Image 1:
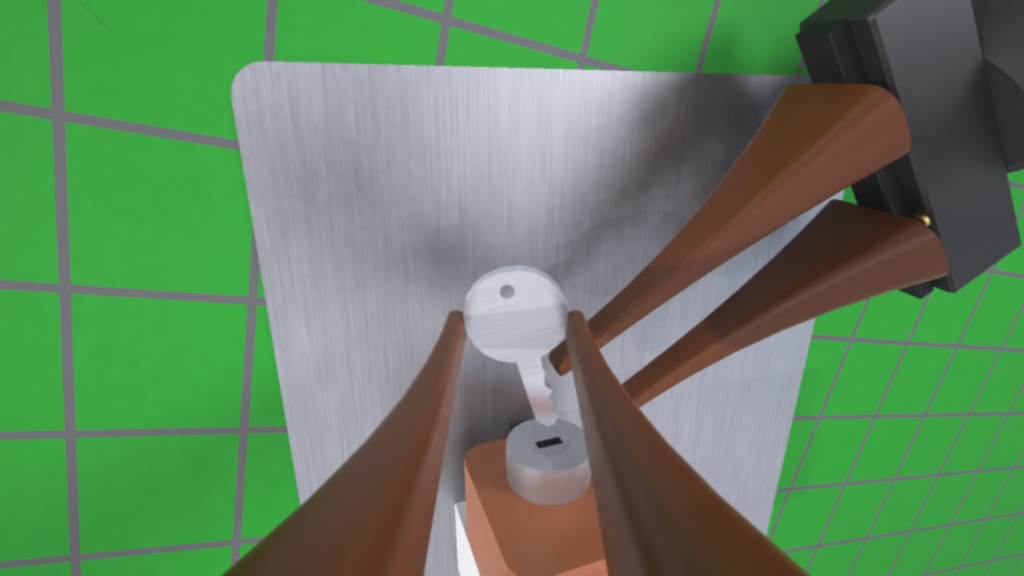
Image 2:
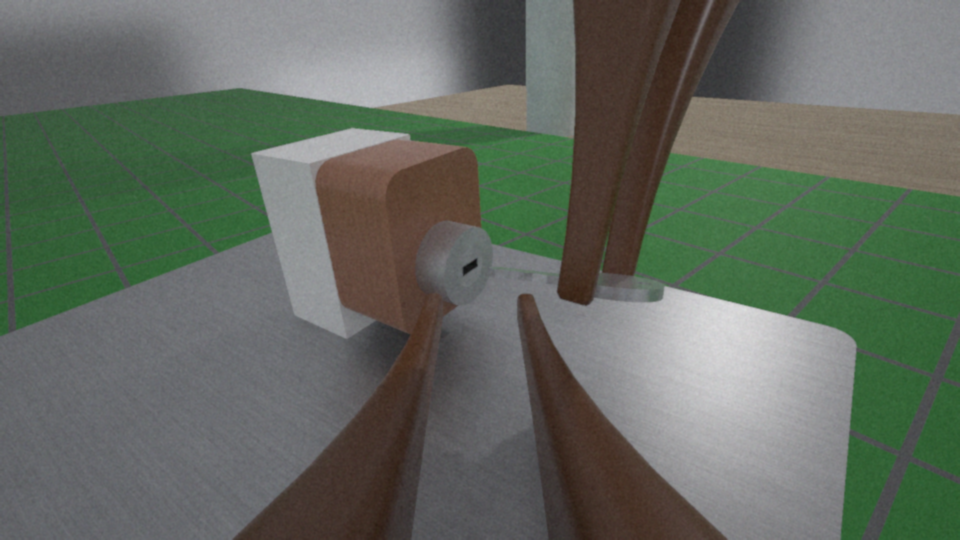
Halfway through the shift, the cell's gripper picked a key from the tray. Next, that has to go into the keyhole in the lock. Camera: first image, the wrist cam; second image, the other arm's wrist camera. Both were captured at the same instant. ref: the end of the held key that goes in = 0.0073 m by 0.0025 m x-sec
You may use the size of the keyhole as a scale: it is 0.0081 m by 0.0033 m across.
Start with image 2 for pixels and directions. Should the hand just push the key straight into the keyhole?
Not yet. Tilt the key's tail end 8° toward the bottom of the picture and 14° nearer to the camera, pivoting on its tip. Roll it 20° anticlockwise, as seen from its tail end. Then slide it straight in.

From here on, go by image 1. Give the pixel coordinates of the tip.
[550, 422]

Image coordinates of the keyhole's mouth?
[549, 442]

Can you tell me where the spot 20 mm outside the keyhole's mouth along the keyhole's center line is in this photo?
[550, 385]

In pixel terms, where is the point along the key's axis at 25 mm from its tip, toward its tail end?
[528, 354]

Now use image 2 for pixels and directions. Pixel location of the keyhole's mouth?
[470, 266]

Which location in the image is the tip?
[489, 271]

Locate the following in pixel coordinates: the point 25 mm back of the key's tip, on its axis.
[569, 280]

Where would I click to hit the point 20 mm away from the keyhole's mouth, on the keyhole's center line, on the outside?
[523, 281]

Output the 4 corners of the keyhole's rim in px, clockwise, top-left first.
[462, 267], [477, 257], [477, 266], [462, 276]

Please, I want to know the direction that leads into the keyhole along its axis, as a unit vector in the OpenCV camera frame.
[-0.81, -0.23, 0.54]

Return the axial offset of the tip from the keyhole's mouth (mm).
7 mm

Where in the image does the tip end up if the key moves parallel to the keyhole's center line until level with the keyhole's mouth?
[470, 265]

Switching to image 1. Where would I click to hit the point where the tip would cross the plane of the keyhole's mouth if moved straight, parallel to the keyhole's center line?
[549, 443]
